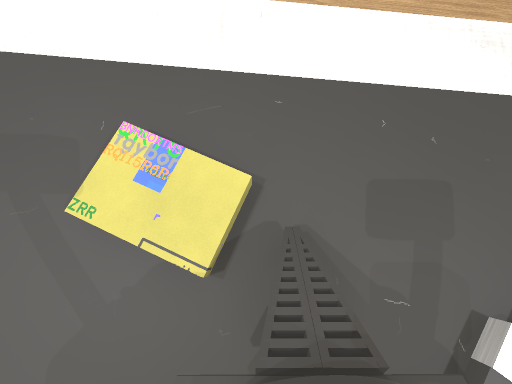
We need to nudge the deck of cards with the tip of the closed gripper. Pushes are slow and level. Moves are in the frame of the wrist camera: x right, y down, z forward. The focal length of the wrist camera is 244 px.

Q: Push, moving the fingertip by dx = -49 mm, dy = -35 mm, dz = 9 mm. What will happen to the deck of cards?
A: It slides, and turns counterclockwise by about 15° (seen from above).

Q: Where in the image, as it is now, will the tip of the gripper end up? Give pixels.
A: [211, 179]

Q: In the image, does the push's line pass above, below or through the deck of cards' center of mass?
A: Above it

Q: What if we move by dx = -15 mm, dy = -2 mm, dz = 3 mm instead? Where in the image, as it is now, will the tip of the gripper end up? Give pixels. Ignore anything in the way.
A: [266, 232]

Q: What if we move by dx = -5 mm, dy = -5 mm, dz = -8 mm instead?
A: [284, 229]
